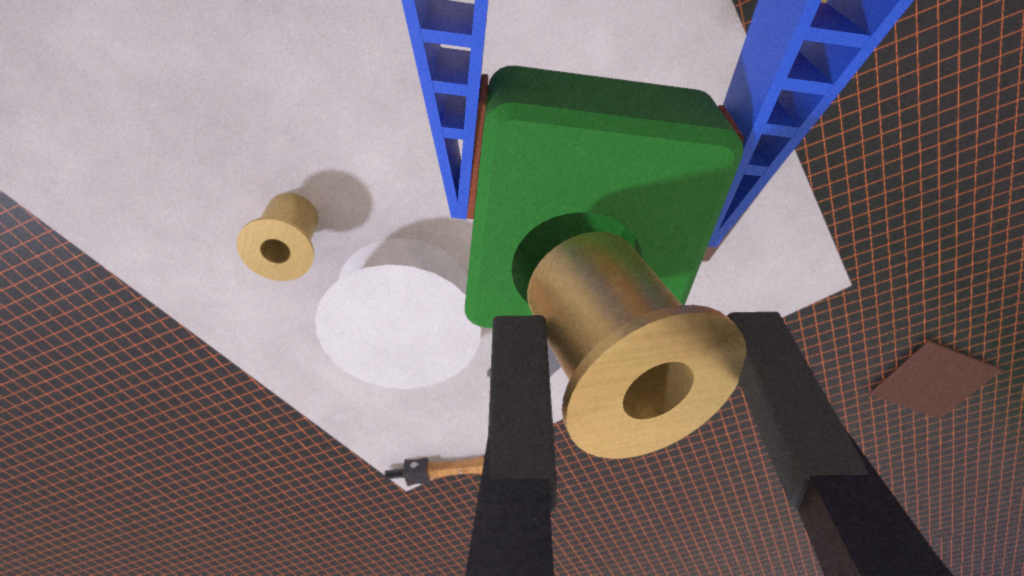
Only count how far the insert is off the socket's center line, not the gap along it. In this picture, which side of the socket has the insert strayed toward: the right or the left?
It has strayed toward the right.
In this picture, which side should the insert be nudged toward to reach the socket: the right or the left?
It should be nudged toward the left.
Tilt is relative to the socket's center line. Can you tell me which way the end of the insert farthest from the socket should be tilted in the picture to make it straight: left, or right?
Left
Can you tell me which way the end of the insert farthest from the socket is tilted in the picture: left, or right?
Right
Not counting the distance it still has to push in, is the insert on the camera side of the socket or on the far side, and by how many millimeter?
On the camera side, 4.3 mm.
